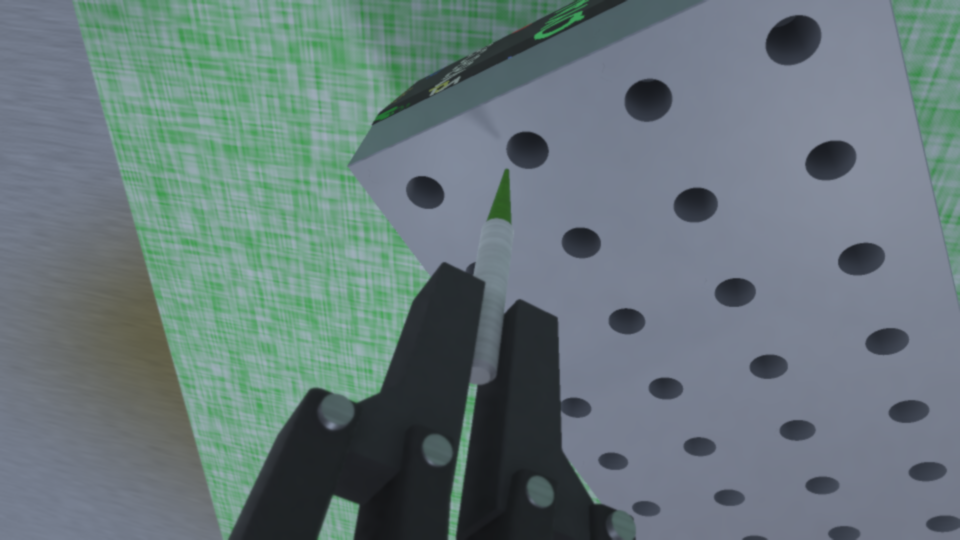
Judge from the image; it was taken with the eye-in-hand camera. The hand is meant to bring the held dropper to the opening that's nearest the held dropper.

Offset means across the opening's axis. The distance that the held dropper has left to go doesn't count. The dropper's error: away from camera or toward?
Away from the camera.

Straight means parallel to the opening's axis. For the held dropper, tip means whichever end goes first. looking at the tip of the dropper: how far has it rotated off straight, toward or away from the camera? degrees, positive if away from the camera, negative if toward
-2°

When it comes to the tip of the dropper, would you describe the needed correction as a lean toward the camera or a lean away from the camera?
Away

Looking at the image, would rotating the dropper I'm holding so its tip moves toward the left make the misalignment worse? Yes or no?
Yes

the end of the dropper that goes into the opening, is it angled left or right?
left

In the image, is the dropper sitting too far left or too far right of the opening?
Left
